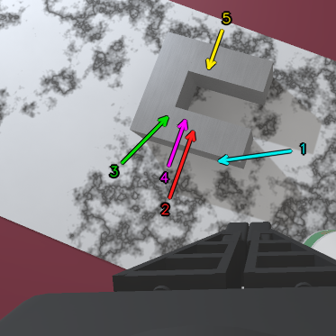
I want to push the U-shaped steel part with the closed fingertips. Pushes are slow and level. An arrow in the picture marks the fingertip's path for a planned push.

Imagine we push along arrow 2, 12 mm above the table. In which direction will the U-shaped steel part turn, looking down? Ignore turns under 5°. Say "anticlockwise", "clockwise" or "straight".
straight
